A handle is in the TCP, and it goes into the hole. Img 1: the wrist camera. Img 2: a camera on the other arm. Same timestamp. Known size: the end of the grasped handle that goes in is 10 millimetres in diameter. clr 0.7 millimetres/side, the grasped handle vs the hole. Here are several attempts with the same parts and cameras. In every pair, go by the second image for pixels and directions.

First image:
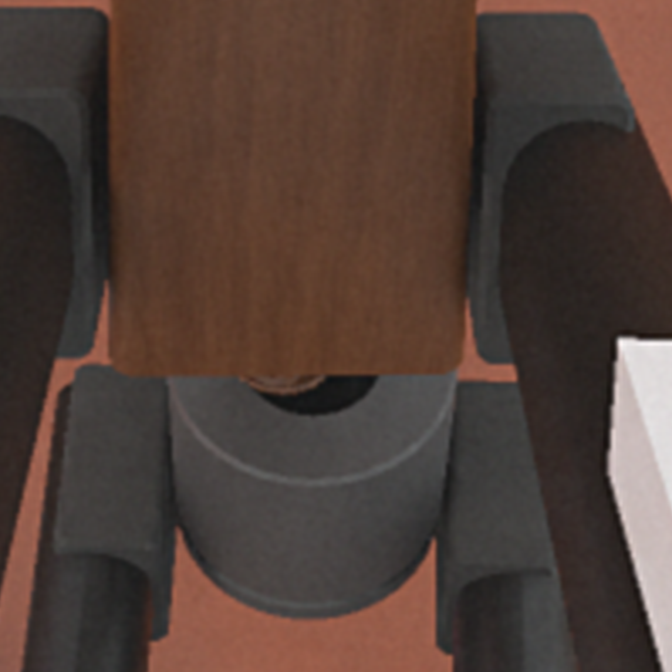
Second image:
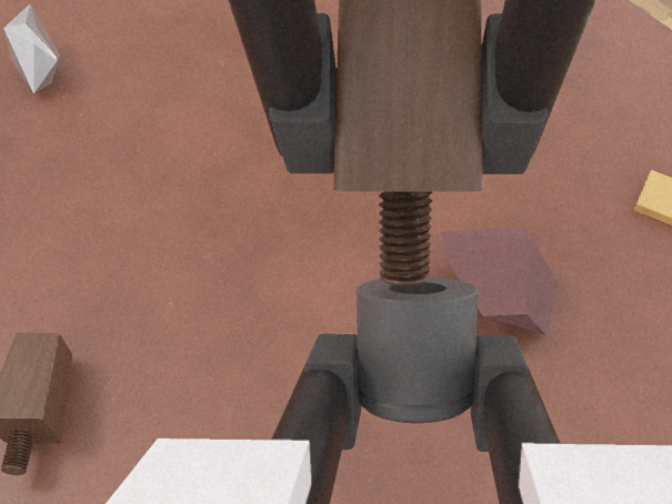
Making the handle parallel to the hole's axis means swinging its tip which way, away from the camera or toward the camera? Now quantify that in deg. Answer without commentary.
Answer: Toward, 6.5°

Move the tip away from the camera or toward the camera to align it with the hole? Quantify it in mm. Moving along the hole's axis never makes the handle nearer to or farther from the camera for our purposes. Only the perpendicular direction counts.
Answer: 0.0 mm

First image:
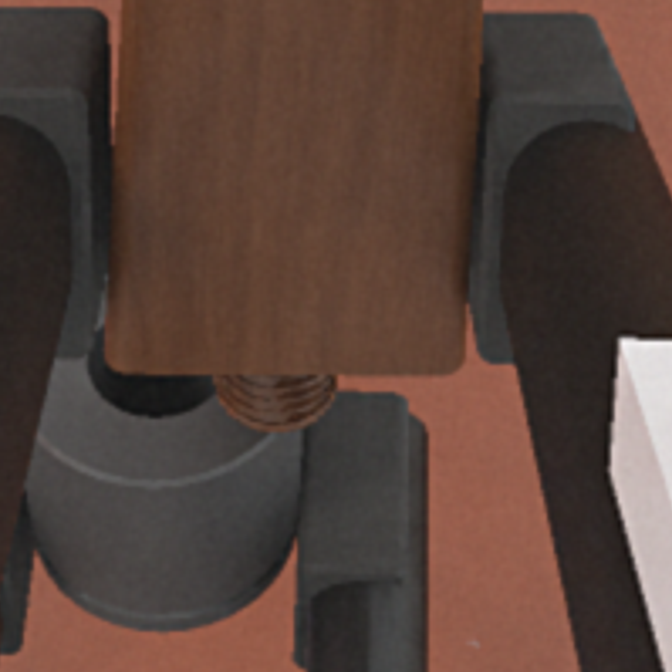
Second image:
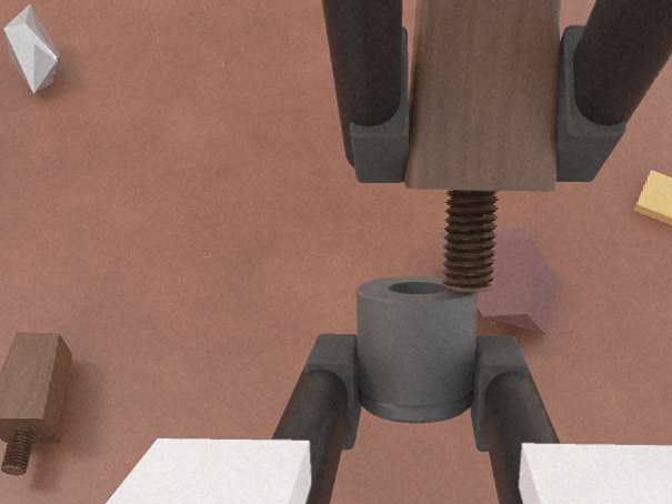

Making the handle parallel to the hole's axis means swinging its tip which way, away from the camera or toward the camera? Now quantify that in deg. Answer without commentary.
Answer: Toward, 0.2°

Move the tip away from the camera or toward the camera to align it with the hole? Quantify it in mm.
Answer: Away, 2.0 mm

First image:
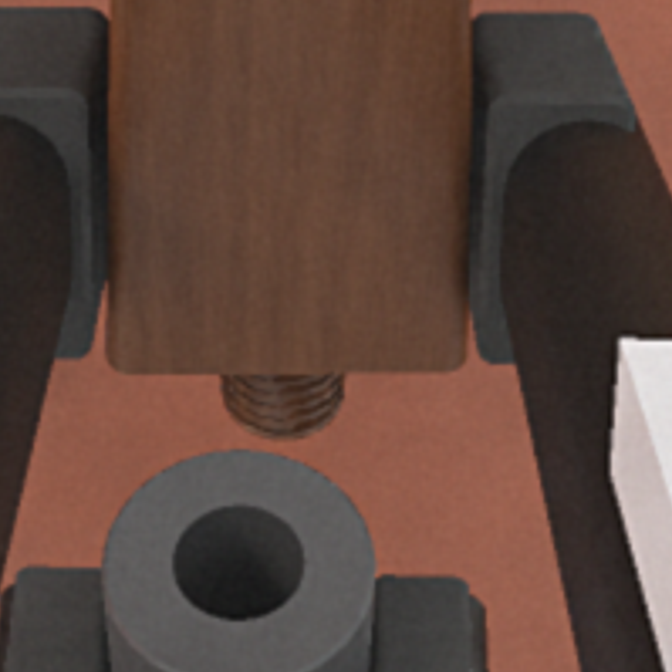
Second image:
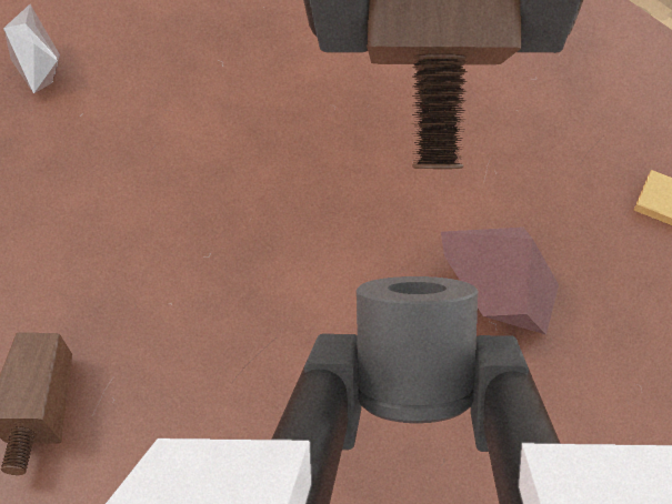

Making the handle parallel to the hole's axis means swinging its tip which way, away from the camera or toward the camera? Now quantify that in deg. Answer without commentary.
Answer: Away, 1.4°

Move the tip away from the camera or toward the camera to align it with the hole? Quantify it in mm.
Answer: Toward, 2.2 mm
